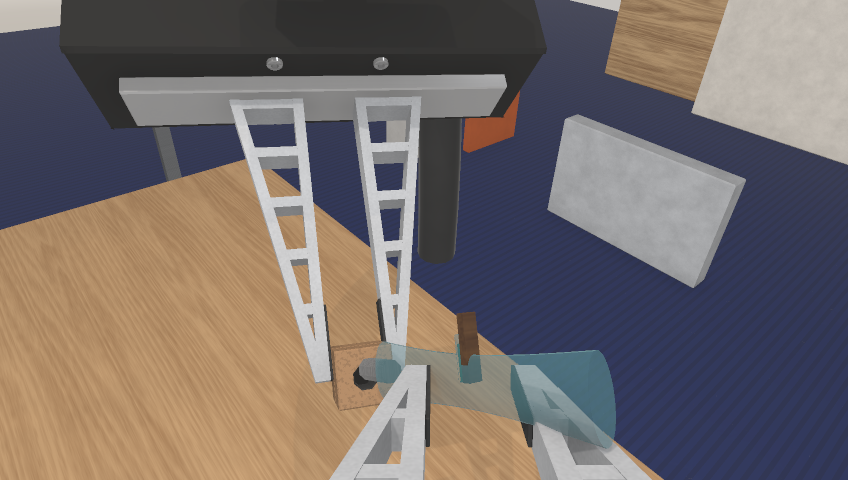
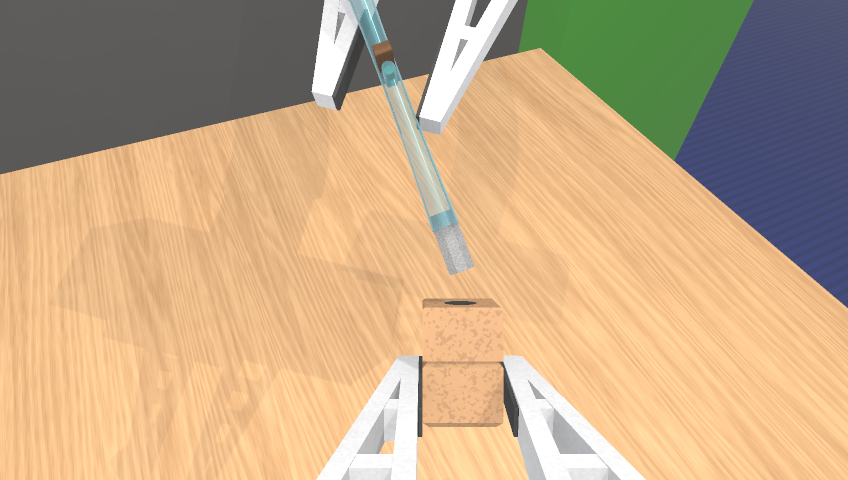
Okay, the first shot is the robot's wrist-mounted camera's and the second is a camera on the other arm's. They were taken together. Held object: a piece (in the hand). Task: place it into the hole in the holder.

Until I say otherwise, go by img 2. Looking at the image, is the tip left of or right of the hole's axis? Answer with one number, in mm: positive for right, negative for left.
0.3
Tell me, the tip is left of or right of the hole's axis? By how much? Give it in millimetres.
0.3 mm right
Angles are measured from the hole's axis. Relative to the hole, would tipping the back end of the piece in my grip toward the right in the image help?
Yes
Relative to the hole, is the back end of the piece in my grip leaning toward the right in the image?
No
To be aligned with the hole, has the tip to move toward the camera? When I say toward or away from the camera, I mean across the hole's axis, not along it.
No
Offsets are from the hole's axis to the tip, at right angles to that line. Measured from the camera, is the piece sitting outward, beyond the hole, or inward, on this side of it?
Inward
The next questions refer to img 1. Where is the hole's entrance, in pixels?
[365, 377]
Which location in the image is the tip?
[367, 368]
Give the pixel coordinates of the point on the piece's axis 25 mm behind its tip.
[420, 375]
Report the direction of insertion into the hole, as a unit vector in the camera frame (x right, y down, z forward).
[-0.23, 0.13, 0.96]
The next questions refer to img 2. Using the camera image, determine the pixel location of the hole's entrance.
[460, 302]
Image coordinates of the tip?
[461, 270]
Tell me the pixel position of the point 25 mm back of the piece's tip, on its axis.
[419, 156]
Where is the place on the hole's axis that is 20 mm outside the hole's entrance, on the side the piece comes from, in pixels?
[460, 208]
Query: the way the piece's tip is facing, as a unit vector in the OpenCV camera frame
[0.35, 0.94, -0.01]
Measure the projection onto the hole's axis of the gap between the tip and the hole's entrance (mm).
7.0
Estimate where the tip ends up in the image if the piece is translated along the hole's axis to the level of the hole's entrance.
[461, 304]
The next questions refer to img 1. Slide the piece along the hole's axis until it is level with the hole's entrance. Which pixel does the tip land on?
[364, 366]
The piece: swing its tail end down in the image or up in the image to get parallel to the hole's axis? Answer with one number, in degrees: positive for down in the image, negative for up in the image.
1
